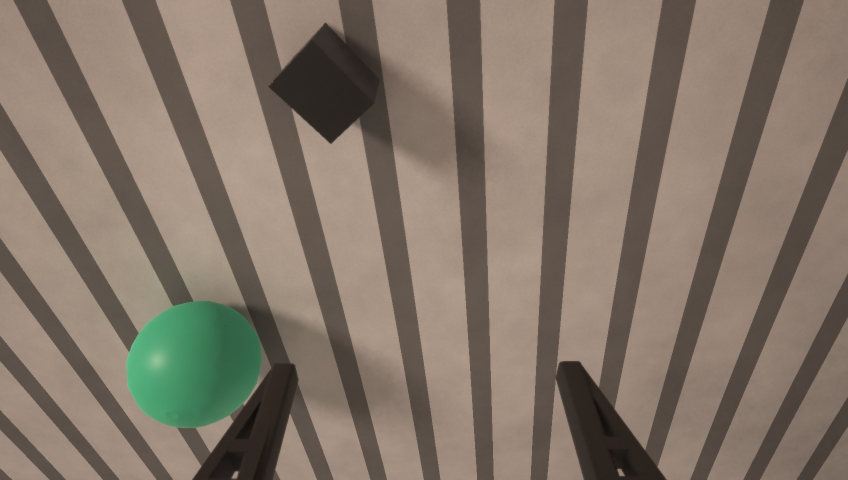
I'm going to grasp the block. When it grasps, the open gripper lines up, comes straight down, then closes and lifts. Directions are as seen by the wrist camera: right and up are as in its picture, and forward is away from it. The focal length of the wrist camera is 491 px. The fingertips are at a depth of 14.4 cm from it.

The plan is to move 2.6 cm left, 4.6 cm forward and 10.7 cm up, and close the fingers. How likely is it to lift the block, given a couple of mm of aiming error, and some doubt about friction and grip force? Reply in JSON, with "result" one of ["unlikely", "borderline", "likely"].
{"result": "borderline"}
